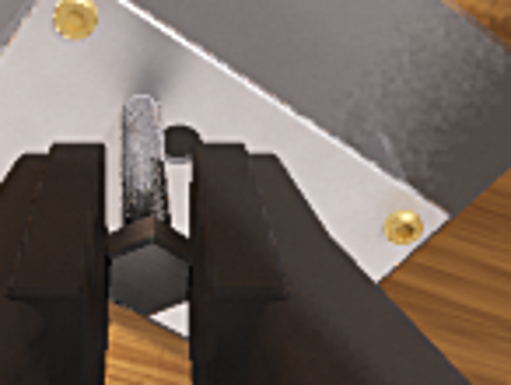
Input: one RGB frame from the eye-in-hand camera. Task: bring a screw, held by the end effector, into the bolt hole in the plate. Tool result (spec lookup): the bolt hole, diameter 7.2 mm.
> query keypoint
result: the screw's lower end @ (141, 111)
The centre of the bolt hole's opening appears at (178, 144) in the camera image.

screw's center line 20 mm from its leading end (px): (144, 176)
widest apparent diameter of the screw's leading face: 39 px
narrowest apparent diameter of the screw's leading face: 35 px
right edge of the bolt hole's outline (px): (202, 144)
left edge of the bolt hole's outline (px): (155, 145)
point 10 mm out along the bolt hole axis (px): (180, 181)
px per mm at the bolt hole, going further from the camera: 5.6
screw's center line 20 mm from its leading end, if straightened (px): (140, 188)
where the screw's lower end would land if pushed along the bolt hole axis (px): (141, 110)
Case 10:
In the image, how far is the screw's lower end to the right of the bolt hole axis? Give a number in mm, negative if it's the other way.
-5.5
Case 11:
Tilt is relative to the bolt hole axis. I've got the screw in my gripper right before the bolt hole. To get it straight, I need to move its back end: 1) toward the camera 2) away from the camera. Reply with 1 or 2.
2
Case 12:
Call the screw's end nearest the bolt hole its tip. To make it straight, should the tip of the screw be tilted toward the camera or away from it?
The tip should be tilted 5° toward the camera.
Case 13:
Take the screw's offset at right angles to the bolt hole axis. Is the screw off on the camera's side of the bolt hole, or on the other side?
the camera's side
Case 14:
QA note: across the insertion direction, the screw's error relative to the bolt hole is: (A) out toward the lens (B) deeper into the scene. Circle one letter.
A
